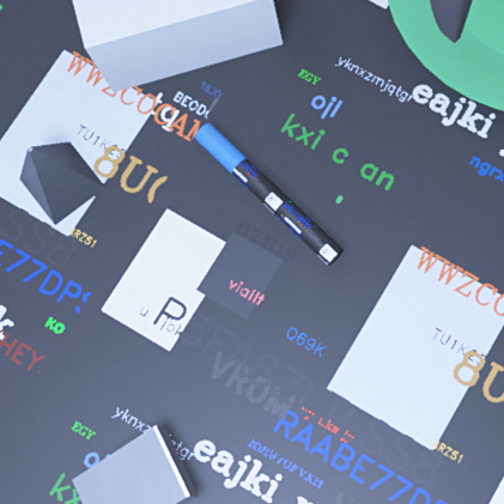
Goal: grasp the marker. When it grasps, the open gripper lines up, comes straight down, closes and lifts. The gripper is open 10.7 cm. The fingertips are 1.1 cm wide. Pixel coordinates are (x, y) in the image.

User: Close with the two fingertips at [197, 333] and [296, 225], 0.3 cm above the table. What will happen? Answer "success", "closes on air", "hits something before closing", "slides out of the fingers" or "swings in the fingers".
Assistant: hits something before closing
